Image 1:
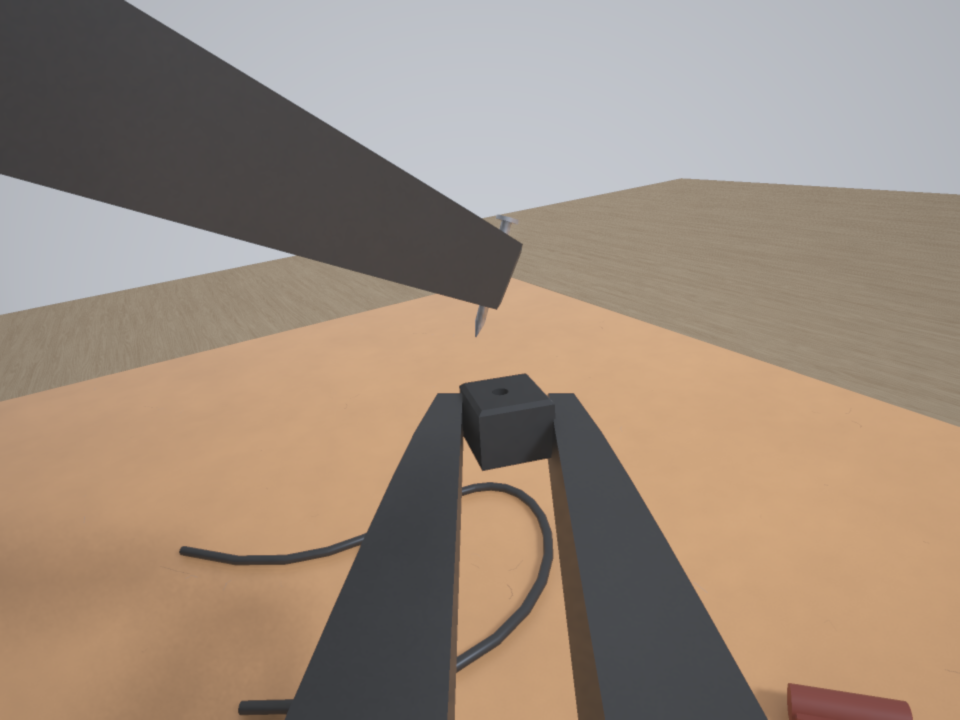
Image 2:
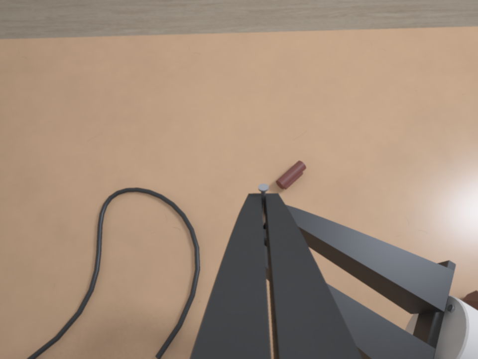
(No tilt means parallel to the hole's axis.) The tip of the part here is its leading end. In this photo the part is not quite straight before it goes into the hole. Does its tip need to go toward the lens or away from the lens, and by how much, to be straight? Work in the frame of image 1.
Away from the lens, 11.4°

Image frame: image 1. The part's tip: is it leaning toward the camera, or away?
toward

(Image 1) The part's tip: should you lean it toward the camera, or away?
away

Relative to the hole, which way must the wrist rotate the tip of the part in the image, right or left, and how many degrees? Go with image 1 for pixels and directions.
Right, 18.2 degrees

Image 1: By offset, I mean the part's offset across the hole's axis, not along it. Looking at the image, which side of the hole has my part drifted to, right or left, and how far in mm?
Left, 5.4 mm
